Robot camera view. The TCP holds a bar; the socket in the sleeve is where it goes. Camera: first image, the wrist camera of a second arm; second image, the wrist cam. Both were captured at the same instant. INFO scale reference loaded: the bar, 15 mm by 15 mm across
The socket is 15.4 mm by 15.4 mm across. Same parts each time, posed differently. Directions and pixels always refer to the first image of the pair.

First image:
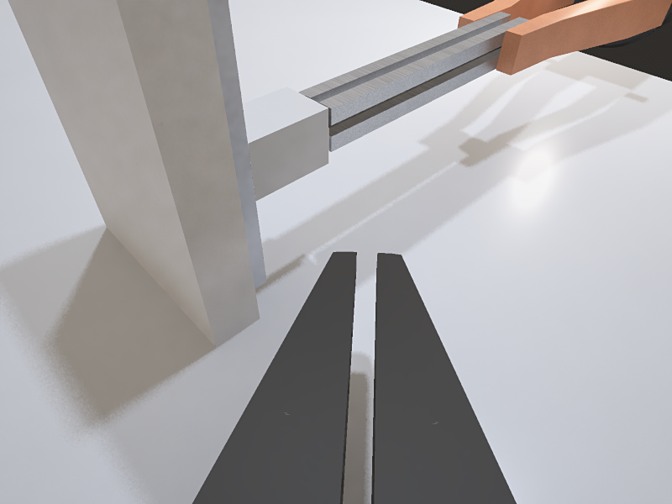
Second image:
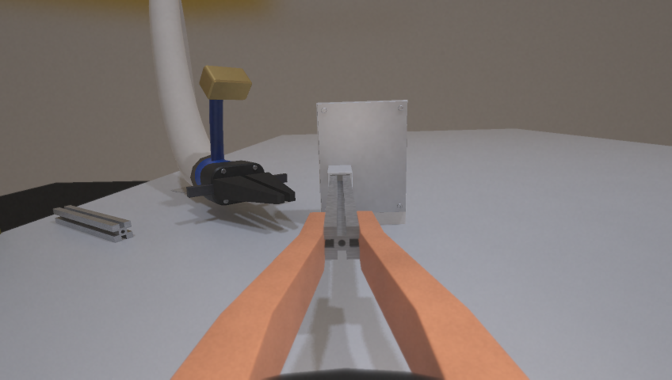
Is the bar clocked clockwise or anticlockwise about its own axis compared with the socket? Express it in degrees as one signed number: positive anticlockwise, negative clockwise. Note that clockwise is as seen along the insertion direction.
0
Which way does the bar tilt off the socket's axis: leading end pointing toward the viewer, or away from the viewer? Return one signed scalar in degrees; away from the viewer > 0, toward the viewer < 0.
0
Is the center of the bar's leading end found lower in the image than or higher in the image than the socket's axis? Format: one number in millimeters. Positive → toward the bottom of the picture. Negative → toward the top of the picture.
0.0
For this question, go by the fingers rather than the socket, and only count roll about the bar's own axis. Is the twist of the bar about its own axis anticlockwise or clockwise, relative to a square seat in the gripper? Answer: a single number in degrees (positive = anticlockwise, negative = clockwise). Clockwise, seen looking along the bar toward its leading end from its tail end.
0
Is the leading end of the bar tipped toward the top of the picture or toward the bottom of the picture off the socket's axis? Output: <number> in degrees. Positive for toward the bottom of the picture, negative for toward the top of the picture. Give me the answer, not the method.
0
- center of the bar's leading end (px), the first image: [315, 122]
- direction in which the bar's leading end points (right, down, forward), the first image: [-0.72, 0.47, -0.50]

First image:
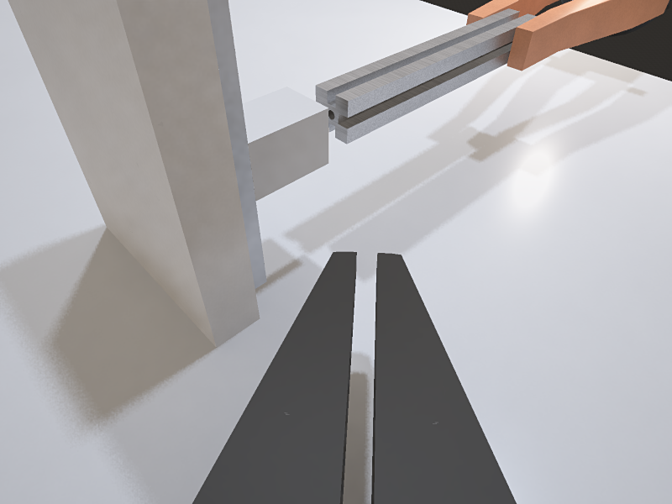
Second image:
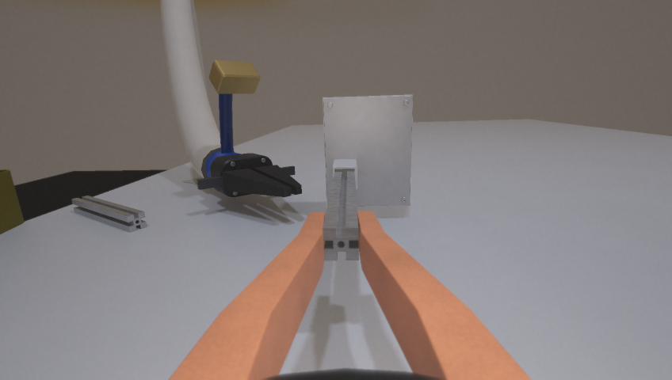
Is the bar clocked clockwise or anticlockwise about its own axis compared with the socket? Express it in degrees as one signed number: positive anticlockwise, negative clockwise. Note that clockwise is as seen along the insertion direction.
0
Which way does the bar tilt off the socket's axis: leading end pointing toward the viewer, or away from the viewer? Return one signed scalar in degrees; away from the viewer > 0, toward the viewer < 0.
0
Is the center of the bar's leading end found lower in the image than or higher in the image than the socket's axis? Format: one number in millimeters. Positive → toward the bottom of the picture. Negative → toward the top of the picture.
0.0
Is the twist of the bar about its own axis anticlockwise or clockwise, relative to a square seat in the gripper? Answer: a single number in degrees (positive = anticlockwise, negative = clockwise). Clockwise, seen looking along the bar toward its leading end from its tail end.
0
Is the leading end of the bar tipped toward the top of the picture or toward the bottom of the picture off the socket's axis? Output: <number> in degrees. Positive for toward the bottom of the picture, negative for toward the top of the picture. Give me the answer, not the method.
0
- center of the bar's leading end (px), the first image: [331, 114]
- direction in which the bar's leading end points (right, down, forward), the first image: [-0.72, 0.47, -0.50]
